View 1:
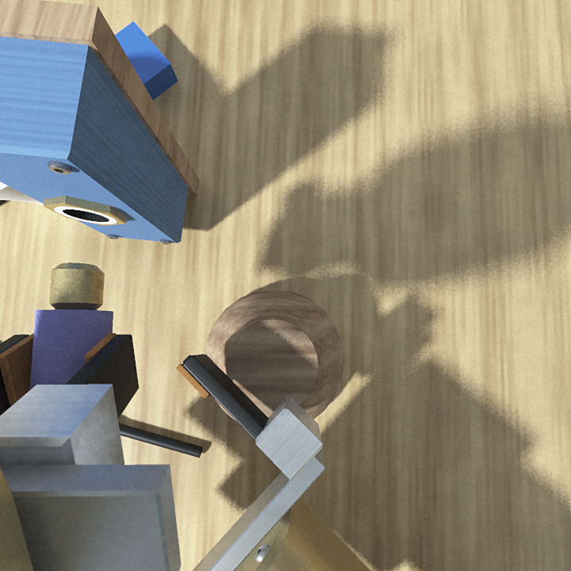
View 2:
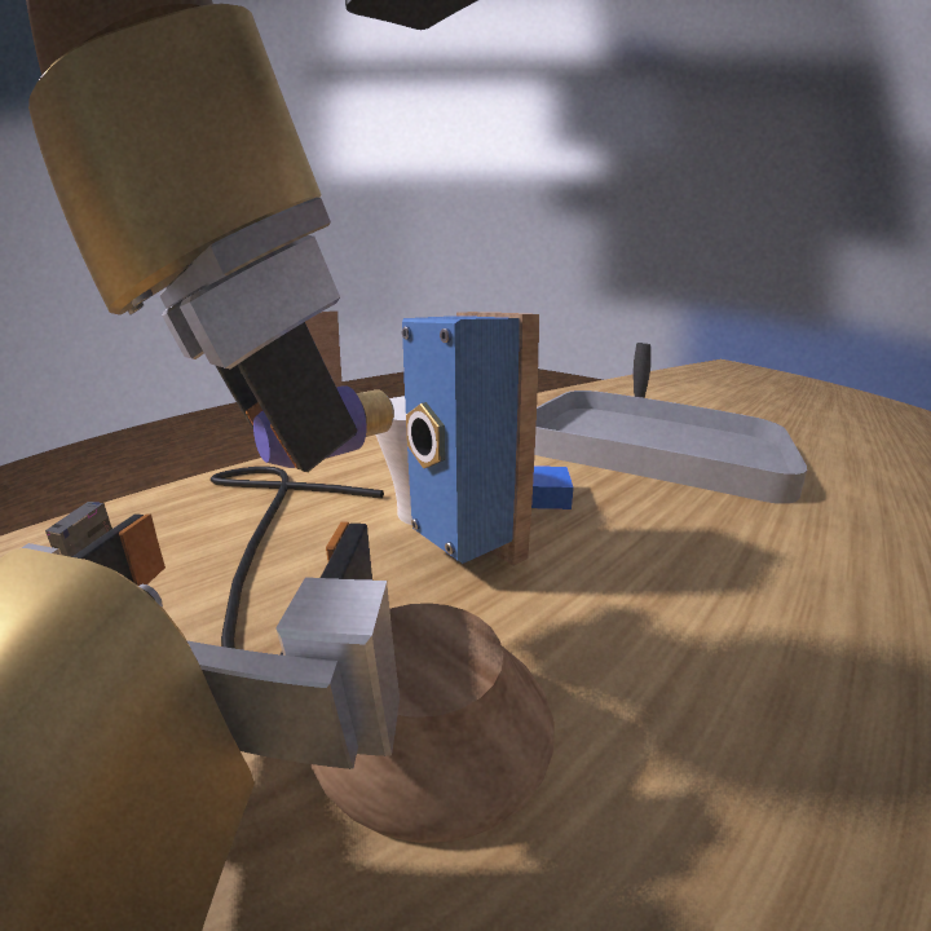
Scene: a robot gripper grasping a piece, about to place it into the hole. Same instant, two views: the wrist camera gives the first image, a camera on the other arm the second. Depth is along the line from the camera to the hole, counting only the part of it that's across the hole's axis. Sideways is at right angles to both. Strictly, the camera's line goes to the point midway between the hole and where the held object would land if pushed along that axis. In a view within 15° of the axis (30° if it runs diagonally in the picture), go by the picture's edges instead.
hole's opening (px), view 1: [86, 215]
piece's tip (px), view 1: [79, 265]
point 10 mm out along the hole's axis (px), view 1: [82, 243]
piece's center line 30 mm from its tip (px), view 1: [73, 364]
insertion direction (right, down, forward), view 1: [0.10, -0.99, 0.11]
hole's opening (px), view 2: [421, 436]
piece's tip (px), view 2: [385, 409]
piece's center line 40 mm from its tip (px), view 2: [271, 436]
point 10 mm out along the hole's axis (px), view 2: [398, 442]
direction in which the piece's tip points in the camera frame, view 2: [0.72, -0.26, 0.65]
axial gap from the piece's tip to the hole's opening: 20 mm
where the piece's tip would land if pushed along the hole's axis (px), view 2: [434, 400]
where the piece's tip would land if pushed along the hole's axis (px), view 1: [89, 204]
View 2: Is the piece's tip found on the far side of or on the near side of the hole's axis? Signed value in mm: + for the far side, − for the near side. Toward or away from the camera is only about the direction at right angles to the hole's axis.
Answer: -14
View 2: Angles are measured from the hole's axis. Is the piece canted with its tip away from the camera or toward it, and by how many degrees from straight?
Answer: Tip away from the camera, 6°
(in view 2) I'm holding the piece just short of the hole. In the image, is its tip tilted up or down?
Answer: Up
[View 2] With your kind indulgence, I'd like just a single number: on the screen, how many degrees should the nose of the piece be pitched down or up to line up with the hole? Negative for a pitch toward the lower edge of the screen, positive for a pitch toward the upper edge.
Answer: -2°
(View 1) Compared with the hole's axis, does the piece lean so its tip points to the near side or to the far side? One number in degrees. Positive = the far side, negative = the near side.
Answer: +3
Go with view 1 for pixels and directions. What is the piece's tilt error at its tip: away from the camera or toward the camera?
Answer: The tip is off by 3° away from the camera.
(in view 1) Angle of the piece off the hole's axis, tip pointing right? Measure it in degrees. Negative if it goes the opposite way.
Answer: -5
